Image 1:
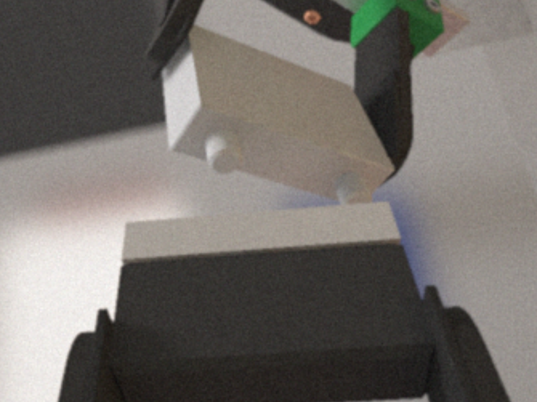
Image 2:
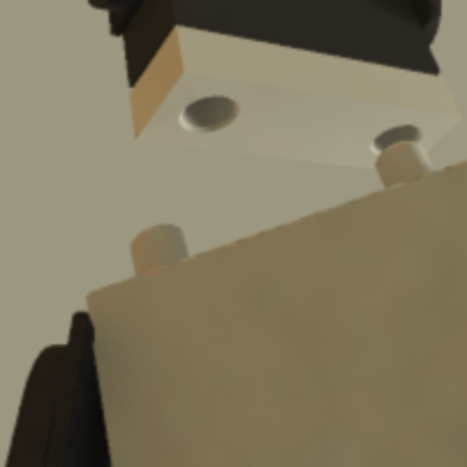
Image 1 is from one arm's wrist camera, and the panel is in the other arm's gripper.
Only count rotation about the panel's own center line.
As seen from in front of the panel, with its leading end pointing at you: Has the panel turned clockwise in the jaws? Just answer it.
No

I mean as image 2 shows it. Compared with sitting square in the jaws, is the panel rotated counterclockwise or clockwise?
Clockwise

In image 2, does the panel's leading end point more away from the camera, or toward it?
Away
